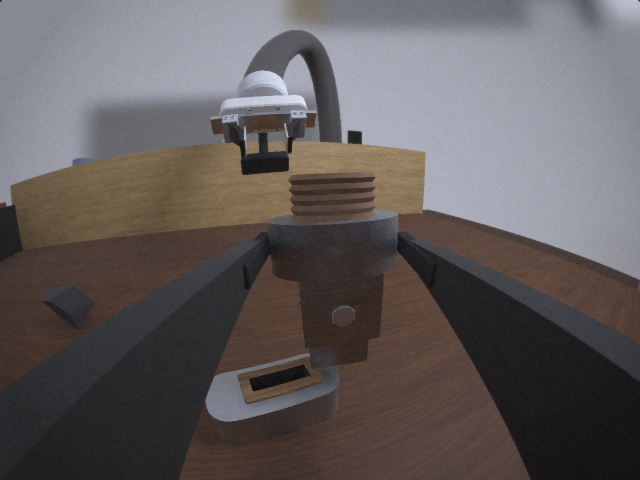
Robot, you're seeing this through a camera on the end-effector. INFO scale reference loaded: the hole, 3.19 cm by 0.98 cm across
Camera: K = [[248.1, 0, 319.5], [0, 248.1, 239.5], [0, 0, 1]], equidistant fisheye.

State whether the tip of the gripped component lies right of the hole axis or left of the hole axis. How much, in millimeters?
32.1 mm right

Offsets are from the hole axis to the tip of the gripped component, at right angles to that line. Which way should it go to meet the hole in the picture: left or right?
Left

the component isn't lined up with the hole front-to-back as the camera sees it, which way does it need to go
forward, toward the camera

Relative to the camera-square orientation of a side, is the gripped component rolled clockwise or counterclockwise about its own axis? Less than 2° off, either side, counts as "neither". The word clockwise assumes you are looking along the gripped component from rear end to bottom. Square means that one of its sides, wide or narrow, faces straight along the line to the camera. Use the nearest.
Counterclockwise

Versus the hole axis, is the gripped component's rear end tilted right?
No

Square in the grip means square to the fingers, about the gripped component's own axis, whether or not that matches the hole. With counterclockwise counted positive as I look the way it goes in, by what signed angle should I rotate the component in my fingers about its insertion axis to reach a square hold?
-8°

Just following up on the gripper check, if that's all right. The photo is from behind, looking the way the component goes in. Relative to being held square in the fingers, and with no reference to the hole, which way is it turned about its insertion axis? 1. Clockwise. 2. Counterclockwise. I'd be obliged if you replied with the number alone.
2

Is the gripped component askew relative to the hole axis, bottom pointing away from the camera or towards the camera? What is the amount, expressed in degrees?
1° towards

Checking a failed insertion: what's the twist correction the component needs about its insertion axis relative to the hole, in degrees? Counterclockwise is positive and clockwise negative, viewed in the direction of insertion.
19°

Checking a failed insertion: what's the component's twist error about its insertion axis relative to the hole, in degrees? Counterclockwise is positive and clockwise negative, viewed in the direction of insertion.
-19°
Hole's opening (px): (279, 377)
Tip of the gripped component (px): (338, 360)
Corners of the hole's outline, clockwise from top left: (248, 378), (303, 364), (310, 375), (253, 391)
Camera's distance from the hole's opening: 13.9 cm
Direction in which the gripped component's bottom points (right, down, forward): [0.05, 0.96, 0.26]
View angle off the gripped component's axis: 47°
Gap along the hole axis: 1.8 mm
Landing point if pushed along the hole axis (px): (337, 362)
